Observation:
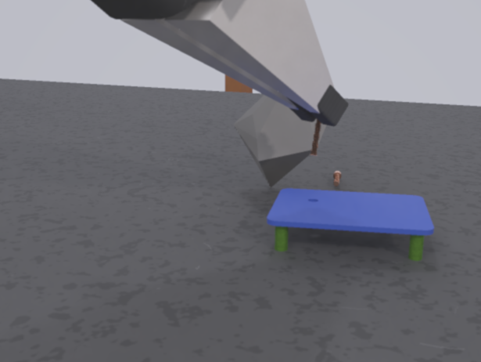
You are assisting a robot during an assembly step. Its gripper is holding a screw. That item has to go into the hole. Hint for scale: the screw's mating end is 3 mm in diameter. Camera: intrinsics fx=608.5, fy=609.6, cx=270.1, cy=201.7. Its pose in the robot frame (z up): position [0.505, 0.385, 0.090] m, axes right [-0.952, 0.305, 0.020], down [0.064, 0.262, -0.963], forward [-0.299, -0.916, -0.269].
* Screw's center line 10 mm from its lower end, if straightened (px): [314, 130]
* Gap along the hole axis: 19.0 mm
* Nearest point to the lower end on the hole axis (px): [315, 155]

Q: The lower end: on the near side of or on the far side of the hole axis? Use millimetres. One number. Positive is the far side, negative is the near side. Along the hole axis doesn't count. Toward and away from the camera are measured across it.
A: -0.6
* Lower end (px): [313, 155]
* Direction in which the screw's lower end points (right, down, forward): [-0.15, 0.98, 0.16]

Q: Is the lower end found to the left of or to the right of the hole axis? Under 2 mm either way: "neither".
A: neither
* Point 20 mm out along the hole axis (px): [315, 152]

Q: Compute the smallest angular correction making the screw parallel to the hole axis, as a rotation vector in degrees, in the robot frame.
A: [-4, 9, 0]

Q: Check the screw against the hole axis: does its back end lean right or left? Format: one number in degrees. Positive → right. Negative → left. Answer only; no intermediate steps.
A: 7

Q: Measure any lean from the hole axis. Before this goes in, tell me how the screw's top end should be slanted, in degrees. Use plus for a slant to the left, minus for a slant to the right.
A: +7°
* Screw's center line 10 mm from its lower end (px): [317, 130]

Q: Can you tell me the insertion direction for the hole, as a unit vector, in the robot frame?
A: [0.00, 0.00, -1.00]

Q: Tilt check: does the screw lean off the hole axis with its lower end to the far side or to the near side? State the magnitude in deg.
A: Can't tell exactly from this view: somewhere between 27° to the near side and 1° to the far side. I'd look again from closer, or from another side.

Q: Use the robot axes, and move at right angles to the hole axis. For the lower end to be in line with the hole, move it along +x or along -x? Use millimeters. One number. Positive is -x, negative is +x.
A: 0.8
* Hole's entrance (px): [313, 200]
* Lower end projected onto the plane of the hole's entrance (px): [311, 200]
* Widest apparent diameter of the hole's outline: 11 px
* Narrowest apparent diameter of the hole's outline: 3 px
